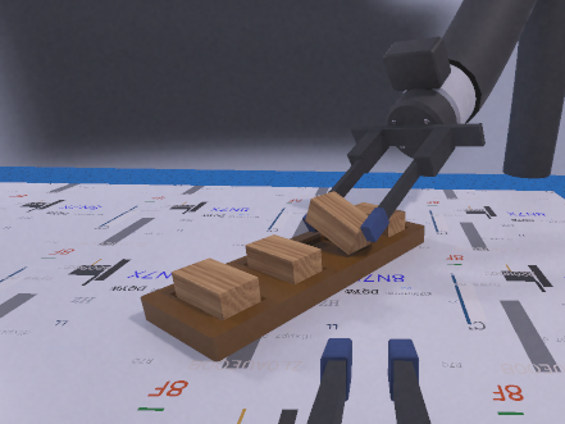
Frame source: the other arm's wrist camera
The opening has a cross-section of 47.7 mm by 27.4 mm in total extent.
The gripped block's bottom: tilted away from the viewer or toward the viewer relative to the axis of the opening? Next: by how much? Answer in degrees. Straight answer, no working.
away, 15.3 degrees

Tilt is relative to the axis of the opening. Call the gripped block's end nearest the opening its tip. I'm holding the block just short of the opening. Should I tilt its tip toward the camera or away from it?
Toward the camera.

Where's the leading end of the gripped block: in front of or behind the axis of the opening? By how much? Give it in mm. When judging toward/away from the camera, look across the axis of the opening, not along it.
Hard to tell from this view: somewhere between 9.0 mm in front and 3.0 mm behind. I'd look again from closer, or from another side.

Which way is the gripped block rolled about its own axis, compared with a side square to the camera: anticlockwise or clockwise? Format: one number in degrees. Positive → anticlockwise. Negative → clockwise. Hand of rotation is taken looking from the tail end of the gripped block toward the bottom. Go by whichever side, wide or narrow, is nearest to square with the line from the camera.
-32.3

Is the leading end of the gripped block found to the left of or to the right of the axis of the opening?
right

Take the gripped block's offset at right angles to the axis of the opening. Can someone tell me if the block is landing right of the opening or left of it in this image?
It's landing right of it.

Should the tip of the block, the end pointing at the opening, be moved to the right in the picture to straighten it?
Yes

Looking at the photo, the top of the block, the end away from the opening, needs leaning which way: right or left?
left

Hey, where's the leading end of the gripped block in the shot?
(337, 232)

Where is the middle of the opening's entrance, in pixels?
(335, 243)

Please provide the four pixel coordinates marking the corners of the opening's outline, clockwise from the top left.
(301, 242), (324, 232), (369, 245), (347, 256)

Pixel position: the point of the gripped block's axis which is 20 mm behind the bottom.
(344, 212)

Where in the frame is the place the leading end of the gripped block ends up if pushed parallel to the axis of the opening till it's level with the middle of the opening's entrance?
(338, 244)
